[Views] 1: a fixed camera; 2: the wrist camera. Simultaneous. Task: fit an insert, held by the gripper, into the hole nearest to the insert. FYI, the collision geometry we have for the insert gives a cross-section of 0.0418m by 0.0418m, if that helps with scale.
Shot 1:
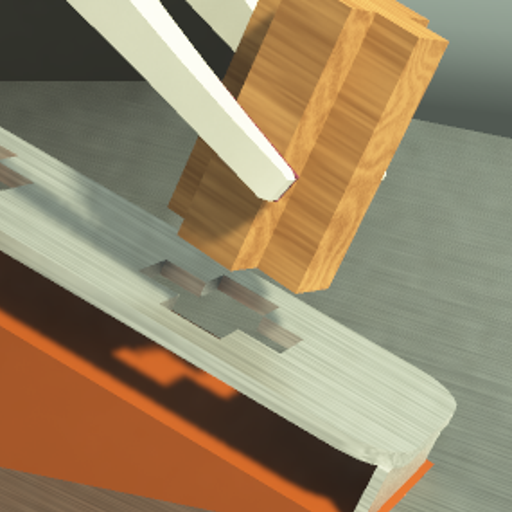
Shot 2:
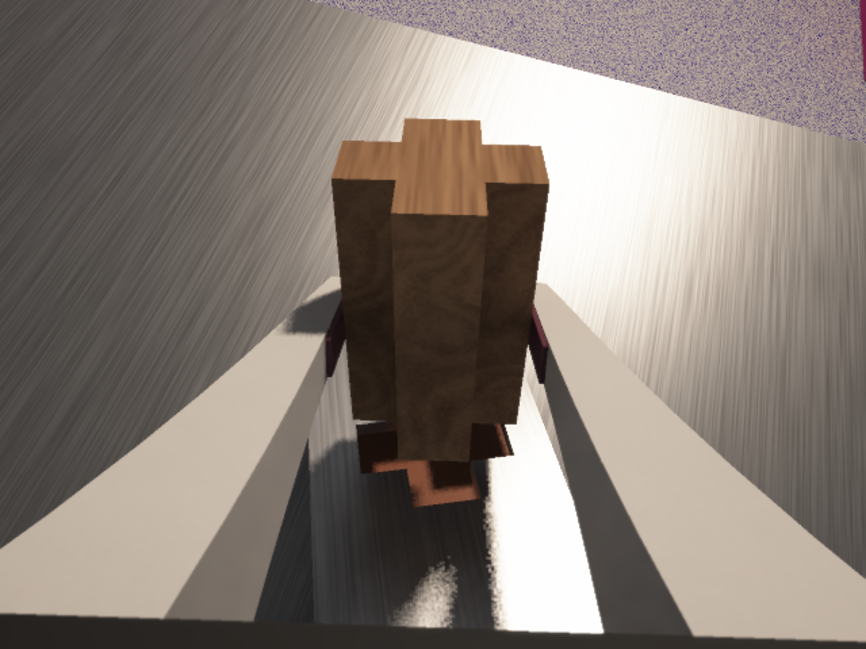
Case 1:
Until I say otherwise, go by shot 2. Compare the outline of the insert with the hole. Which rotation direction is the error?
Clockwise

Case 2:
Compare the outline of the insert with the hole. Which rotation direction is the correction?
Counterclockwise
